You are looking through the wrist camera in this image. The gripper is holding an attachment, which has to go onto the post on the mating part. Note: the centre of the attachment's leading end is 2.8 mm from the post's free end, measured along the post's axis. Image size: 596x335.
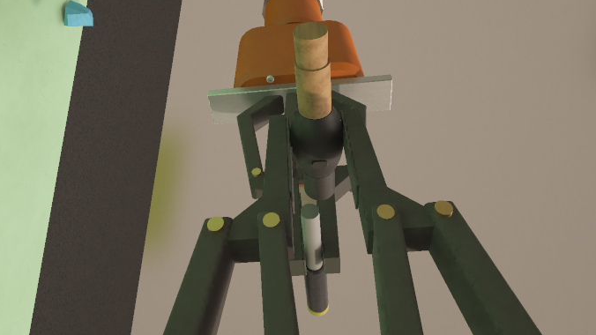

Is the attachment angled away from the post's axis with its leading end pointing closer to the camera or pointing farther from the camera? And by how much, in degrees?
0 deg
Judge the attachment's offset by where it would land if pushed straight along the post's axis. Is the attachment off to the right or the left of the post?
It's off to the right.
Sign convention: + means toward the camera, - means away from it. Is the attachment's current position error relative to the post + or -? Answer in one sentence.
The error is -.
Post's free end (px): (309, 211)
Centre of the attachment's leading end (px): (319, 188)
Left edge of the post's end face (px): (300, 211)
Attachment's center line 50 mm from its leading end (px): (313, 87)
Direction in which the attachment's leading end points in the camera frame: [0.10, 0.80, 0.59]
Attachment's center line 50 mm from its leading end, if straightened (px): (313, 87)
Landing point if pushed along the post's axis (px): (320, 192)
